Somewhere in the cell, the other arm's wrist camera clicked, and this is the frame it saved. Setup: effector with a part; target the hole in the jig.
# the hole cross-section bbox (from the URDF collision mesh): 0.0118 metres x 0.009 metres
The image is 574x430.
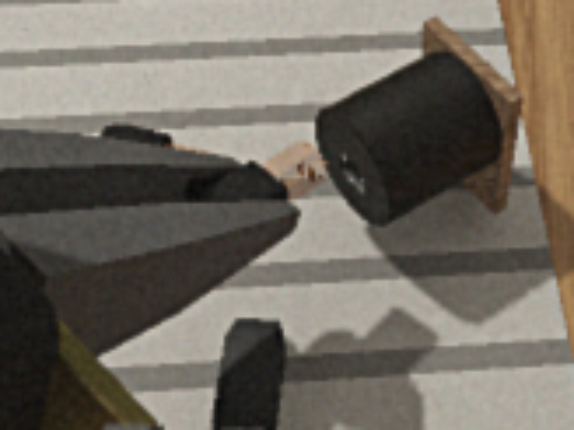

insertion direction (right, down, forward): [0.80, -0.45, 0.39]
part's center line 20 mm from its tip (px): (256, 196)
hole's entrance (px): (351, 173)
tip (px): (313, 159)

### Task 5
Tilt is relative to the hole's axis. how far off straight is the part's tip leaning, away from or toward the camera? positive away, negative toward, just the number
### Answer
+8°

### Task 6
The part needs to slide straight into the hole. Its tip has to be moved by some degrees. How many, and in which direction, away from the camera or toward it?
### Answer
8 degrees, toward the camera.
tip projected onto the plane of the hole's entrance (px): (352, 138)

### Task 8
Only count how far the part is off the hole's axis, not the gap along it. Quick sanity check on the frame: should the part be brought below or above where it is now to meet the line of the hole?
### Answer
Below

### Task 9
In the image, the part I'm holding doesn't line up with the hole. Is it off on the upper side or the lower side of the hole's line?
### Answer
upper

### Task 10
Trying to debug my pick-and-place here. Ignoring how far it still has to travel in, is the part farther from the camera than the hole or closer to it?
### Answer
Closer

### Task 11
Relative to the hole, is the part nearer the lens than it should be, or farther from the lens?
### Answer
Nearer
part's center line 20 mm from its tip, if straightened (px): (250, 193)

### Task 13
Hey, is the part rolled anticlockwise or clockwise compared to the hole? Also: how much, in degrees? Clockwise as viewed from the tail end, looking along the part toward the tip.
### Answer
Can't tell exactly from this view: probably between 22° clockwise and 17° anticlockwise. I'd look again from closer, or from another side.
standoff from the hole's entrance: 13.1 mm

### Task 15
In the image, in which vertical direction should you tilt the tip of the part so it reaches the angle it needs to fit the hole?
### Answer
Down

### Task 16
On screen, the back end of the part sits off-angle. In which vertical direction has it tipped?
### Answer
Down
